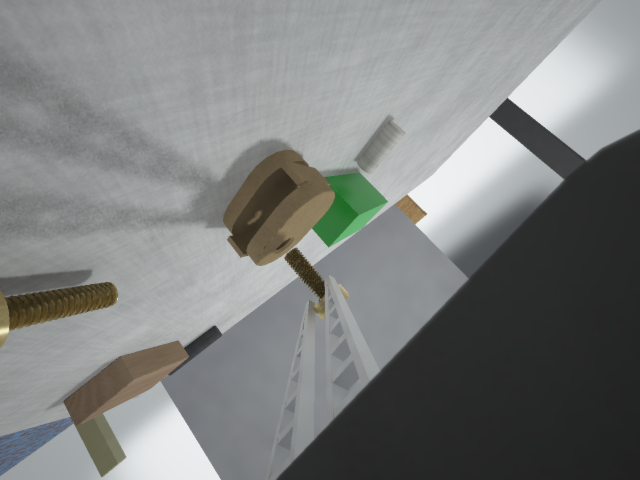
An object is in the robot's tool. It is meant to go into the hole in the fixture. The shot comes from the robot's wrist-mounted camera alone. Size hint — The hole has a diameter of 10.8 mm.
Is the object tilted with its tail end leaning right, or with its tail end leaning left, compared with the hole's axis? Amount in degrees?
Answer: 0°
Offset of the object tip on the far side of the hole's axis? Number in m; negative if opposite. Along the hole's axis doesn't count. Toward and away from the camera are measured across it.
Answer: 0.0000
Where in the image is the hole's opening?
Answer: (284, 245)
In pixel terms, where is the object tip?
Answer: (290, 252)
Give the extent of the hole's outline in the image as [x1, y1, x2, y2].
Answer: [276, 239, 292, 252]
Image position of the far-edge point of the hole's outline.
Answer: (286, 247)
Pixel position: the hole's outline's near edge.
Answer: (282, 243)
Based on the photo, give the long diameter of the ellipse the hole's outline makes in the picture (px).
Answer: 20 px
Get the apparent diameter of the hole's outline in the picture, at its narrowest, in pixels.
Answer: 5 px
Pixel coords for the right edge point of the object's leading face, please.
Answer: (297, 247)
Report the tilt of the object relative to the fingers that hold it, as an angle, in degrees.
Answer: 65°
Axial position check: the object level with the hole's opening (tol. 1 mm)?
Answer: no
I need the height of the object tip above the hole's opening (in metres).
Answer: 0.0052 m
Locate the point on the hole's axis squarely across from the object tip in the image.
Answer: (290, 252)
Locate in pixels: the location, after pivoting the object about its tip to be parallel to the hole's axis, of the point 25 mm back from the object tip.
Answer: (320, 288)
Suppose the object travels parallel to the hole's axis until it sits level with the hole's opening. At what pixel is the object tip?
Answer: (284, 245)
